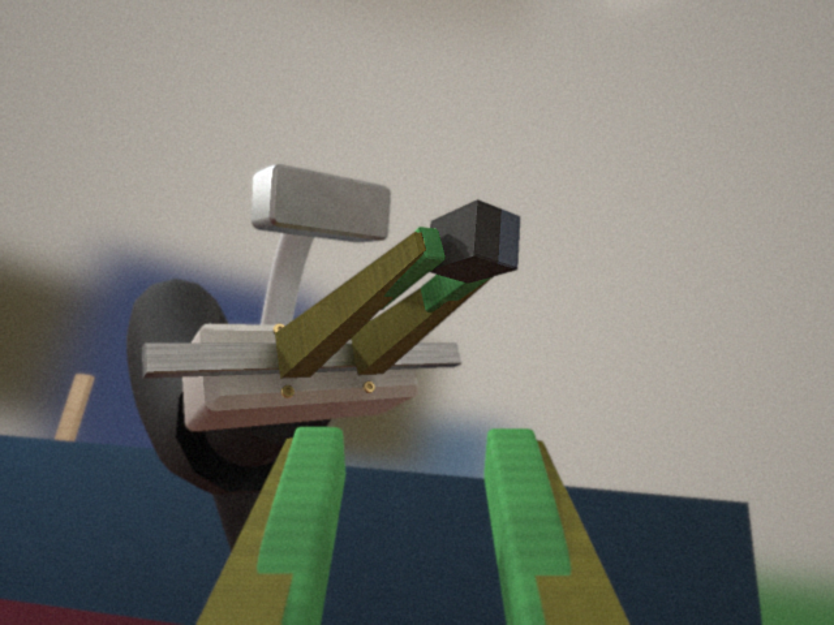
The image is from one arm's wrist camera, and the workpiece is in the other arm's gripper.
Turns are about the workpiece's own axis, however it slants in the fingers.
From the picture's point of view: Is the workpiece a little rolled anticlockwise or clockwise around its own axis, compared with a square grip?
Clockwise
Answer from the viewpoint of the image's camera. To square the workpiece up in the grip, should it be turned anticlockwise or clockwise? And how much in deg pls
Anticlockwise, 9°
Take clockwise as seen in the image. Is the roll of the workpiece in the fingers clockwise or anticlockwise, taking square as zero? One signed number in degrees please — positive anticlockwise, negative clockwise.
-9
